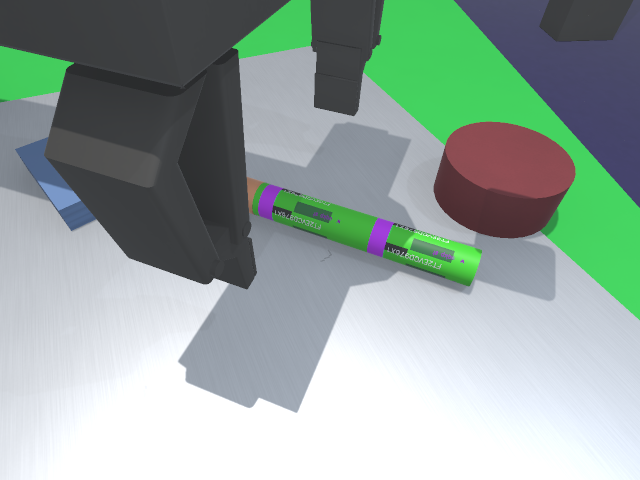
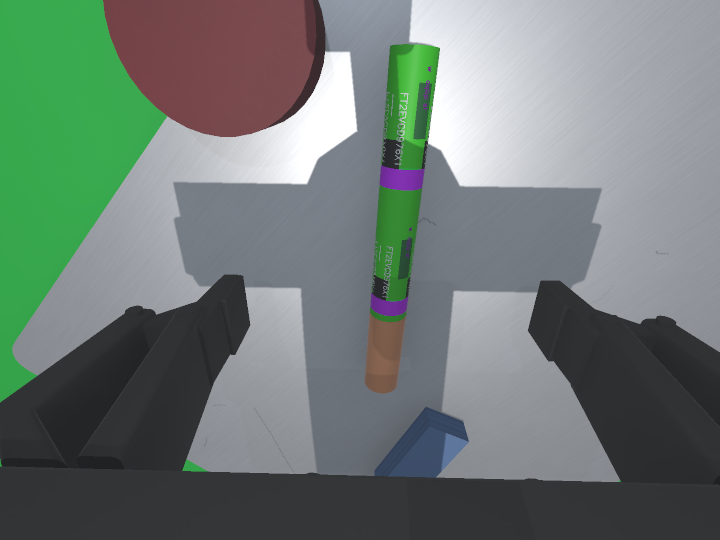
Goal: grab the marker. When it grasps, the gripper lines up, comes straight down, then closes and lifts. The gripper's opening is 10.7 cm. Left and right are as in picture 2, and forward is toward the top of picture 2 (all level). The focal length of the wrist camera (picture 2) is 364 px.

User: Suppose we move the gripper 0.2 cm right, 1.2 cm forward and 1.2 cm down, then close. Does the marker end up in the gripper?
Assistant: No
